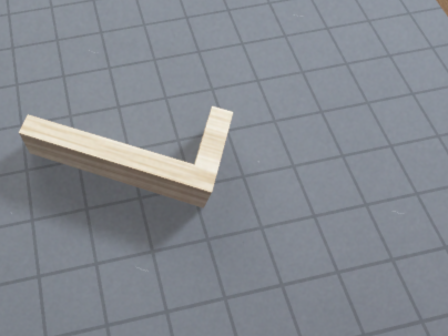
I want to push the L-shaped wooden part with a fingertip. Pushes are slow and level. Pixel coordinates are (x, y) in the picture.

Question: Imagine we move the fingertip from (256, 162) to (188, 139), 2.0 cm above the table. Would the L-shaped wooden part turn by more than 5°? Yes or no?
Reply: Yes

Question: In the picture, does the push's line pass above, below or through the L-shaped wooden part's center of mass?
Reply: Above it

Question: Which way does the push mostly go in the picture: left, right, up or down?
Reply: left
